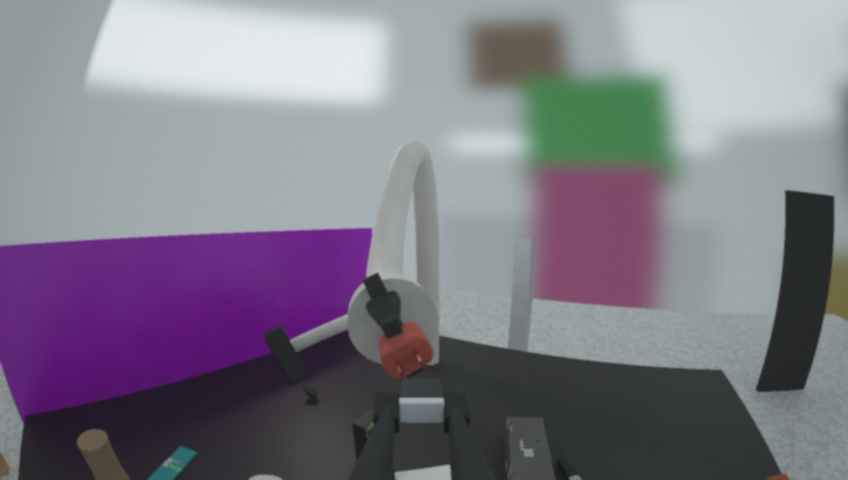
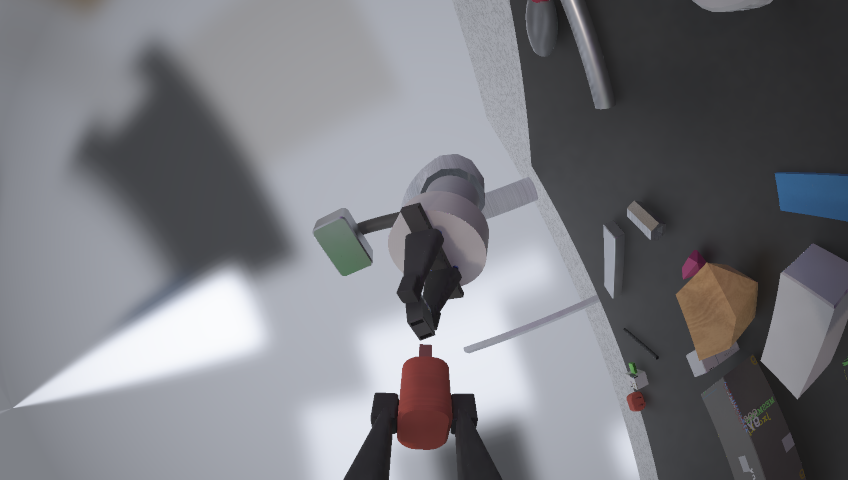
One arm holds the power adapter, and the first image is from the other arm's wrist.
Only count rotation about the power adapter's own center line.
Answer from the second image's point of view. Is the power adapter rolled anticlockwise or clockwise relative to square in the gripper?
Clockwise
